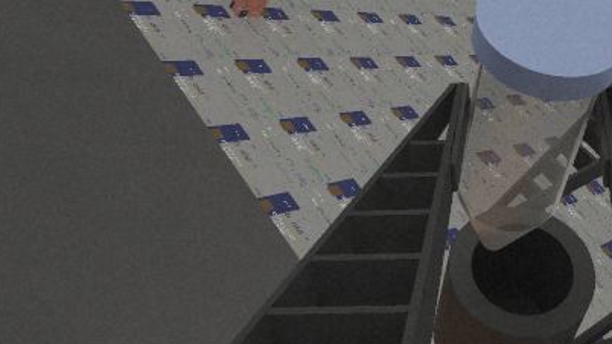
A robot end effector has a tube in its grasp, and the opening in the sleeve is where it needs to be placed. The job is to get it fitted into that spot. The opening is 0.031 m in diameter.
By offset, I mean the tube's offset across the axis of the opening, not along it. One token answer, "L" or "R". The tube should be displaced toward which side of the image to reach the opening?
R
